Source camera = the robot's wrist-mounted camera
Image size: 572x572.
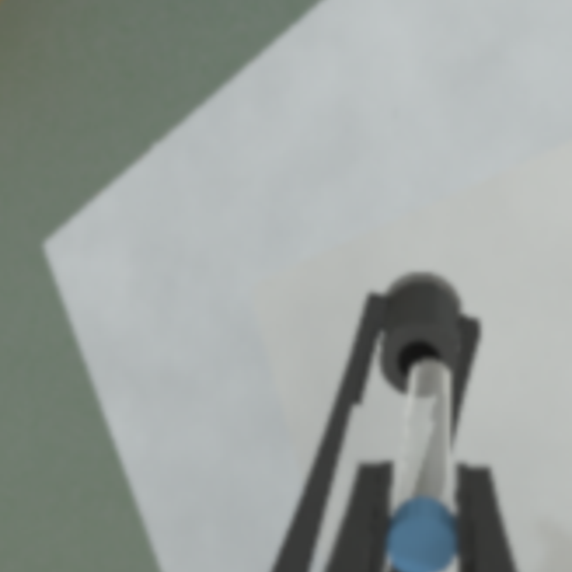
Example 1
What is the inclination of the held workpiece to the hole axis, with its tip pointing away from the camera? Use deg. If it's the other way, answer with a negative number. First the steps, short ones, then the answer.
Tip at [430, 377]
50 mm back along its center line: [424, 489]
If it were straight, that would be at [429, 496]
The difference has a component of 6.9 px nearer to the camera
At about 5.18 px/mm, that's 6.9 / 5.18 = 1.3 mm
Its back end leans asin(1.3 / 50) = 1° that way, so its tip points further from the camera
=> 1
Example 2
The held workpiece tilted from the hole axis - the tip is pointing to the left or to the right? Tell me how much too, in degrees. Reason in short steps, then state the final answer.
Tip at [430, 377]
50 mm back along its center line: [424, 489]
If it were straight, that would be at [429, 496]
The difference has a component of 5.2 px to the left
At about 5.98 px/mm, that's 5.2 / 5.98 = 0.9 mm
Its back end leans asin(0.9 / 50) = 1° that way, so its tip points to the right
=> 1° right
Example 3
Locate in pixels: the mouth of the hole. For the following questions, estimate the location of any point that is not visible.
[419, 361]
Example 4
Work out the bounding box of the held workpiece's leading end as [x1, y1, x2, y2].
[412, 361, 448, 393]
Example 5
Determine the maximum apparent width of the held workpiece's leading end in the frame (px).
36
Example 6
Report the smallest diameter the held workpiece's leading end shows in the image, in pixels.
33
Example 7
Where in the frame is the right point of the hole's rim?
[442, 361]
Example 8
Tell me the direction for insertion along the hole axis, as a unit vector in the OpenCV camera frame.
[0.08, -0.39, 0.92]
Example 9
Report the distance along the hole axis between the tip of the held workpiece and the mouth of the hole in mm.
9.5 mm
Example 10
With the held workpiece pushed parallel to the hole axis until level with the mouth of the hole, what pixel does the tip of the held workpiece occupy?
[430, 360]
